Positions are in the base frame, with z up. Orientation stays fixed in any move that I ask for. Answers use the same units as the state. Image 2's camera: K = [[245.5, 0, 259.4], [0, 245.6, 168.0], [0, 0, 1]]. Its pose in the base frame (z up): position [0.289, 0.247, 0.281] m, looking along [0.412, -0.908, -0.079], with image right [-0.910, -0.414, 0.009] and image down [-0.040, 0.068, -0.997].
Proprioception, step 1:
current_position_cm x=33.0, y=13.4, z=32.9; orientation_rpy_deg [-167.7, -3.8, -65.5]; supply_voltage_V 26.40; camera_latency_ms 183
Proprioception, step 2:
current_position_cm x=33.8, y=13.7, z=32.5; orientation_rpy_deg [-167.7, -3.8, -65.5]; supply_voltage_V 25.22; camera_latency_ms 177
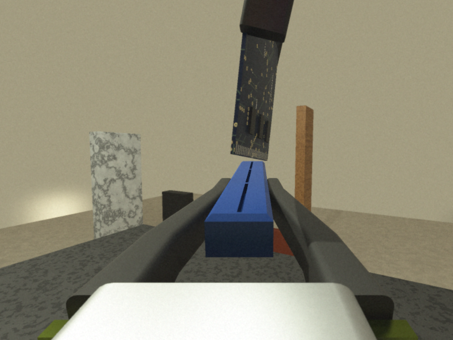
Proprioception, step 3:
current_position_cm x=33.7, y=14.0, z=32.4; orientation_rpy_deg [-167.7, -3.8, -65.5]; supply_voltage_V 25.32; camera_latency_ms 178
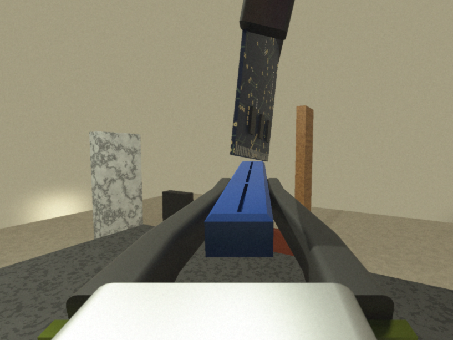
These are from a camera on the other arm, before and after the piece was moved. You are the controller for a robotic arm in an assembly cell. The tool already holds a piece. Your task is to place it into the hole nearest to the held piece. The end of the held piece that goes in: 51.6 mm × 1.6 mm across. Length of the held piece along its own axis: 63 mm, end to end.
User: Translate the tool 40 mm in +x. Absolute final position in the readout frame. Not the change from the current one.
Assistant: x=37.7, y=14.0, z=32.4

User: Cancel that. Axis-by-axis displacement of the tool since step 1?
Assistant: x=0.7, y=0.6, z=-0.5
